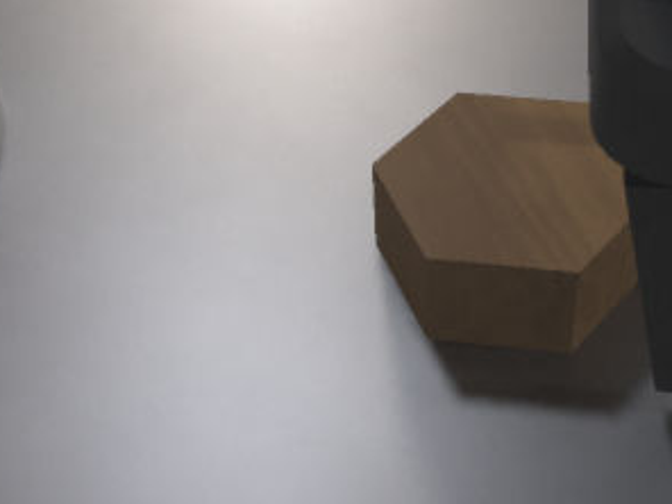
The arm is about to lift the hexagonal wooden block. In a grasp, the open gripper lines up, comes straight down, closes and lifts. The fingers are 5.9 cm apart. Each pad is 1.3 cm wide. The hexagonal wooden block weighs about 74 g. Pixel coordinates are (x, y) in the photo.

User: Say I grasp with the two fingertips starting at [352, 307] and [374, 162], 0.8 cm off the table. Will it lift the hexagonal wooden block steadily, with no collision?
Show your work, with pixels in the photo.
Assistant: Way in: clear.
The fingers overlap it by 2.4 cm from their tips.
They meet a corner or a slope.
That's too steep for friction to hold.
Answer: No
